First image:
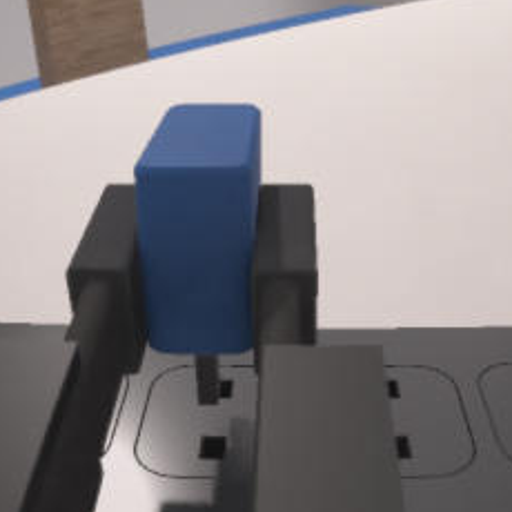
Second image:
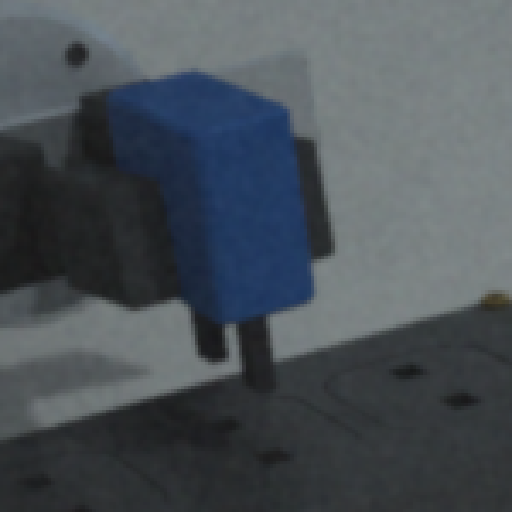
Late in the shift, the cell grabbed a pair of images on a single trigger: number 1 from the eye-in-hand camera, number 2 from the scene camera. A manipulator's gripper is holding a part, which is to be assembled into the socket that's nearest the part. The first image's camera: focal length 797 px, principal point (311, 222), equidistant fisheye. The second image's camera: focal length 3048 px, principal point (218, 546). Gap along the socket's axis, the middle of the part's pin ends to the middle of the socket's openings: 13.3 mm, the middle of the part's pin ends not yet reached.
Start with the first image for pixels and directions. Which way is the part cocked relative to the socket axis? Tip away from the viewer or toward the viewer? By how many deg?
0 degrees
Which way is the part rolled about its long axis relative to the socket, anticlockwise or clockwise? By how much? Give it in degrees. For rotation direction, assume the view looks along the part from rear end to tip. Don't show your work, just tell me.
0 degrees
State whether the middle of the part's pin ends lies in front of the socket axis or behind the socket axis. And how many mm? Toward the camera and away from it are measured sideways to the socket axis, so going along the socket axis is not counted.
0.3 mm in front
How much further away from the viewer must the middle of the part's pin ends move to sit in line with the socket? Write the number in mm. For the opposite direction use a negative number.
0.3
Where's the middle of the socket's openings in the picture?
(217, 416)
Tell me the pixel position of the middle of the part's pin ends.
(214, 368)
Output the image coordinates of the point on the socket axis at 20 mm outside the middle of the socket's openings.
(212, 341)
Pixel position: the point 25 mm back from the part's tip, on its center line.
(209, 264)
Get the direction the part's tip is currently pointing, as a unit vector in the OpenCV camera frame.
[-0.01, 0.92, 0.39]
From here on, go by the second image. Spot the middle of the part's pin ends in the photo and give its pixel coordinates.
(237, 373)
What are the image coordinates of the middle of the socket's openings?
(248, 440)
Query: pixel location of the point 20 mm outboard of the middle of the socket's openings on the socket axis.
(232, 339)
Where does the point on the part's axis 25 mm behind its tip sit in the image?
(217, 245)
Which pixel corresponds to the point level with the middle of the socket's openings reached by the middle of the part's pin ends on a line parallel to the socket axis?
(247, 439)
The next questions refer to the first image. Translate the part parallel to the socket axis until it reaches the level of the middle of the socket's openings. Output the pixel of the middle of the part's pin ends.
(217, 417)
